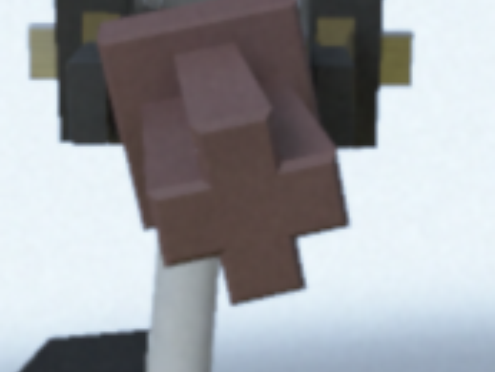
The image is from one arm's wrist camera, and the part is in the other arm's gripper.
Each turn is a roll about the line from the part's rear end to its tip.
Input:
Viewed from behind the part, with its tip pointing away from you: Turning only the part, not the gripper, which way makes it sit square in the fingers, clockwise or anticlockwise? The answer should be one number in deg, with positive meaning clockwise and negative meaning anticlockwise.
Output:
-12
